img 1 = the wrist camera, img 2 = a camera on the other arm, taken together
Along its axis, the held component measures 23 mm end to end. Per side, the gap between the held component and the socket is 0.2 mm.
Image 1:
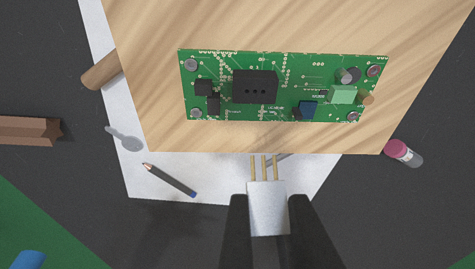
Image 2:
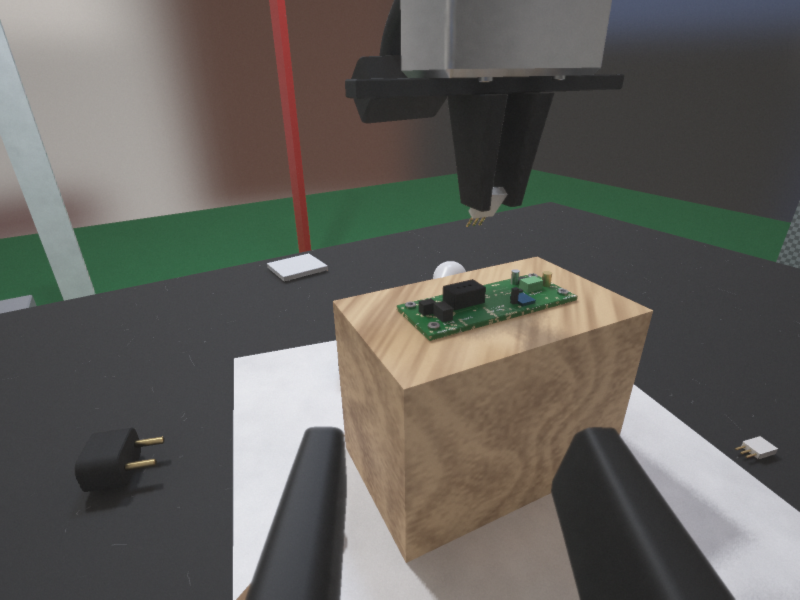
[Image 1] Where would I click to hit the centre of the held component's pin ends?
[263, 155]
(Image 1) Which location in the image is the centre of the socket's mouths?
[254, 91]
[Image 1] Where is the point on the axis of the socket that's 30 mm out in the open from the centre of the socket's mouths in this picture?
[262, 136]
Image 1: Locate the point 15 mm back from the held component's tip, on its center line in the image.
[266, 205]
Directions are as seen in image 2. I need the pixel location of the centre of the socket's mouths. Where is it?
[464, 286]
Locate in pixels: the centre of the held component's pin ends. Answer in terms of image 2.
[473, 225]
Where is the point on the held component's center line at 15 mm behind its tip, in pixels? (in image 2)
[487, 203]
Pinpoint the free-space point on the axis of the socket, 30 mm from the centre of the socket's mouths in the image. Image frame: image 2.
[467, 230]
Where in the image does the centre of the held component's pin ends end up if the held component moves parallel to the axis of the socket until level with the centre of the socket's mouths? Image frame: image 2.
[469, 289]
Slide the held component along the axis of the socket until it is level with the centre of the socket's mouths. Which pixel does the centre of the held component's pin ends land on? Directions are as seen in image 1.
[254, 101]
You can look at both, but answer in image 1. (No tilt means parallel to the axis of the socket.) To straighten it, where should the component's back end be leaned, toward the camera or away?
It should be leaned toward the camera.
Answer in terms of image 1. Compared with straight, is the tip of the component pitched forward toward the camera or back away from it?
The tip is pitched forward toward the camera.
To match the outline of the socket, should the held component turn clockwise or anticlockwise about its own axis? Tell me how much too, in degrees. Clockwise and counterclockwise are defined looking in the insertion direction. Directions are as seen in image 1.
0°
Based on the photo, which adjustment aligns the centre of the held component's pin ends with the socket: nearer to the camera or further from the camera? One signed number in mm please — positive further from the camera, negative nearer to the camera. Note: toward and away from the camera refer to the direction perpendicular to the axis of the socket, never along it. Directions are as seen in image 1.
-4
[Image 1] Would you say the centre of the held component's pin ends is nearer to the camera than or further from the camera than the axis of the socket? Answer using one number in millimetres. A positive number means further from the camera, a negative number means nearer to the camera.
4
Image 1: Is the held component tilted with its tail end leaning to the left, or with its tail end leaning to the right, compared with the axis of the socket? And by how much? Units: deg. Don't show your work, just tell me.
5° left
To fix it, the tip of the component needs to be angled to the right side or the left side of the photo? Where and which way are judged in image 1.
It needs to be angled to the left side.
